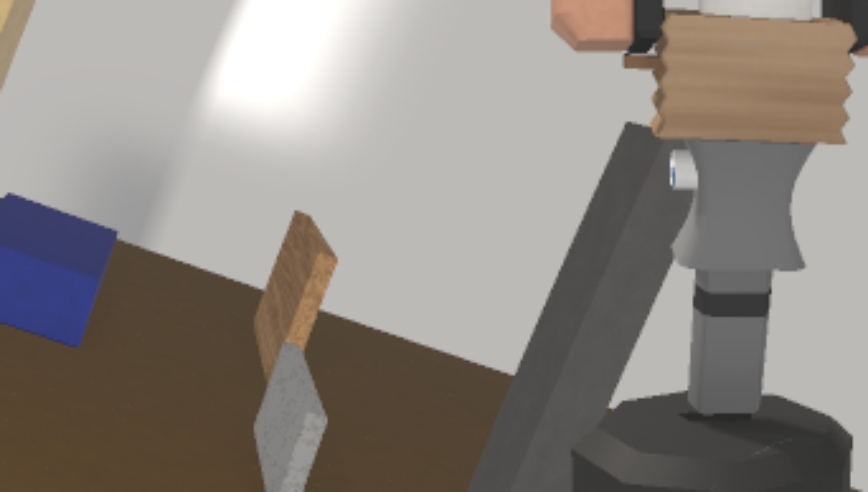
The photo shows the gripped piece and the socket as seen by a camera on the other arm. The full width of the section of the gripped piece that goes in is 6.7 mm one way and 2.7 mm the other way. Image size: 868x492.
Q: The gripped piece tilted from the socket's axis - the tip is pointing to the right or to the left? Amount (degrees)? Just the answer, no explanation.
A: left, 3.0 degrees
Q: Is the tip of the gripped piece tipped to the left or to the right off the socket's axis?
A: left
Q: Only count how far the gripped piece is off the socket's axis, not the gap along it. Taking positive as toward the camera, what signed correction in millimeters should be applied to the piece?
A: -1 mm
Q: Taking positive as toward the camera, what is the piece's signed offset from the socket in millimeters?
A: +1 mm
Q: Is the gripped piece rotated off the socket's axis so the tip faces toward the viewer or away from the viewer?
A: away
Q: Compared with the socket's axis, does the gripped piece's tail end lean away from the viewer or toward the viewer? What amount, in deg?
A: toward, 9.5 degrees
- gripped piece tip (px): [726, 407]
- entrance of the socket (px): [717, 416]
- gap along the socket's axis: 1 mm
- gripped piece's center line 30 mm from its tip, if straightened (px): [732, 64]
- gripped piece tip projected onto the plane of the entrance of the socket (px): [725, 420]
